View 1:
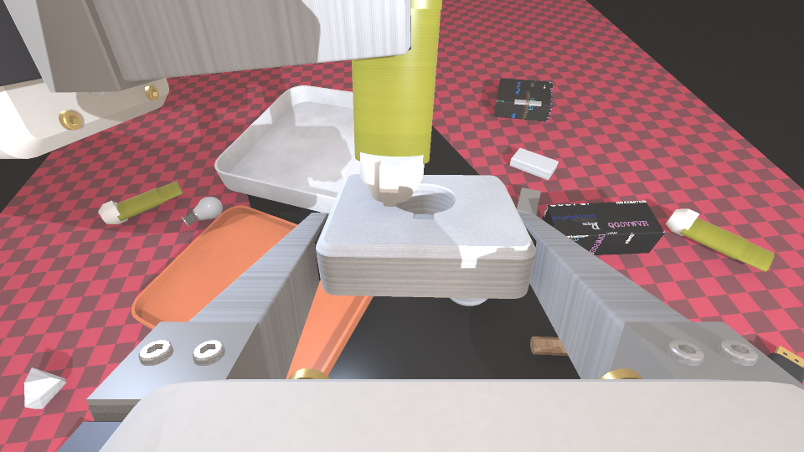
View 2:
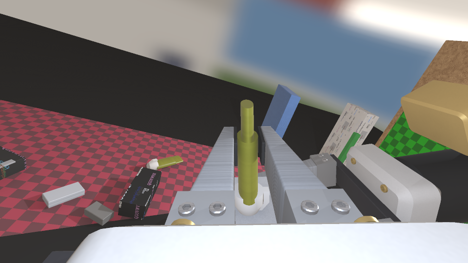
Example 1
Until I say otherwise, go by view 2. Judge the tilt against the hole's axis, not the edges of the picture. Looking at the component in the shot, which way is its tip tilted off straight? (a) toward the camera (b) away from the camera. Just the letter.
a
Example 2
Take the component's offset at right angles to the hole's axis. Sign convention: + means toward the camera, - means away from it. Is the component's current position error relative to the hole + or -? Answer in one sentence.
The error is +.
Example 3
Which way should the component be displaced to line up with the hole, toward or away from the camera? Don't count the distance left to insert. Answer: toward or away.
away
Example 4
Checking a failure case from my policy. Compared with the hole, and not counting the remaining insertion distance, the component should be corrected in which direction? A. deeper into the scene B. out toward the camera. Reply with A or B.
A
